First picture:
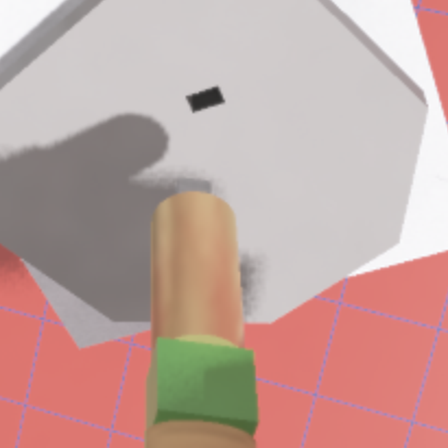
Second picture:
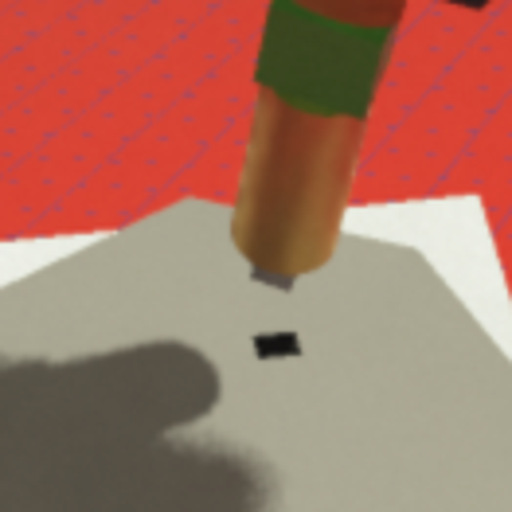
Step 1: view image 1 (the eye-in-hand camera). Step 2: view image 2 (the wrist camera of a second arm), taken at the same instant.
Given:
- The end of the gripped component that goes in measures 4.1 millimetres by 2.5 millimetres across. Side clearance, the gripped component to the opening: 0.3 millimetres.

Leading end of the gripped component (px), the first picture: (192, 186)
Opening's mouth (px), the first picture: (205, 99)
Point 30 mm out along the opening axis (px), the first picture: (214, 254)
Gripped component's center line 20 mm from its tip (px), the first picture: (196, 297)
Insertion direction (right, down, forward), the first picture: [0.02, -0.70, 0.71]
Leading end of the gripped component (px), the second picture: (273, 276)
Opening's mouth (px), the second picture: (277, 345)
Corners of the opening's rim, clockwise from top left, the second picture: (252, 335), (295, 331), (302, 354), (258, 359)
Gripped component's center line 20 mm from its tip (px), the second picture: (303, 147)
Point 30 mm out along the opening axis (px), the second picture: (322, 166)
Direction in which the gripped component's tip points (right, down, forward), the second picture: [-0.08, 0.53, 0.84]
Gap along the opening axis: 14.8 mm
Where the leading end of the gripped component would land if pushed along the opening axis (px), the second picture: (253, 360)
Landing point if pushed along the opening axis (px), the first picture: (189, 114)
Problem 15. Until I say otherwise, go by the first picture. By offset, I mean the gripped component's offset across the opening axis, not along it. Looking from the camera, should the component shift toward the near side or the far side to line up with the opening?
Near side
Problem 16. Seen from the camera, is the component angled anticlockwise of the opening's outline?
No
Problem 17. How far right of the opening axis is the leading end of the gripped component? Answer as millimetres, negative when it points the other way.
-2.3
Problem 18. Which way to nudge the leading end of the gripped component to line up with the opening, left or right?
Right
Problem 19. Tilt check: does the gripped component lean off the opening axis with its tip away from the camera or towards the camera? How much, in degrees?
1 degree away
